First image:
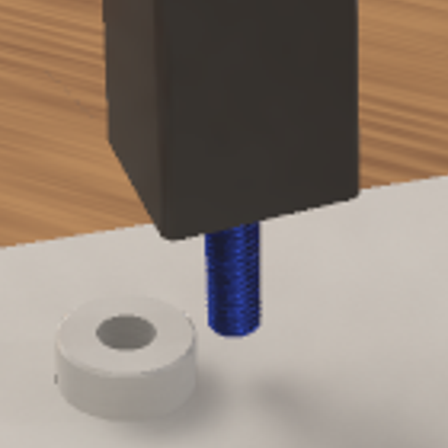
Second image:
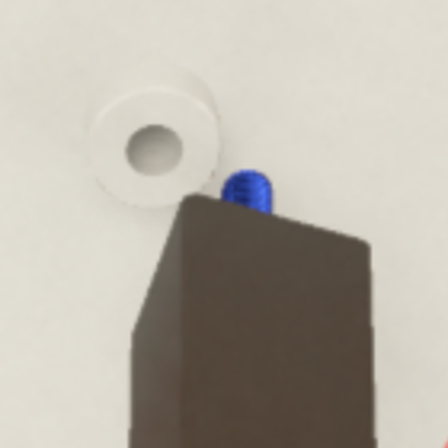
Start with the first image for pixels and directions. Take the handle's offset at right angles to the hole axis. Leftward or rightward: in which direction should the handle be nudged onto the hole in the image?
Leftward
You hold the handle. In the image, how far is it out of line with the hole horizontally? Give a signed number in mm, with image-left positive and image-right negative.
-12 mm
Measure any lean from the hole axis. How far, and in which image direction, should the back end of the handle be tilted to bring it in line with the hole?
4° to the right
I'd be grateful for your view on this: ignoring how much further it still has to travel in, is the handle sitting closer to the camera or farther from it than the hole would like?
farther
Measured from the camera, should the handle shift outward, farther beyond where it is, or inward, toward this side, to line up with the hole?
Inward
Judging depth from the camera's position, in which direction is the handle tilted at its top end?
Toward the camera's position
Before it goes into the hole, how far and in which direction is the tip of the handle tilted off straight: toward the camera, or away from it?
3° away from the camera
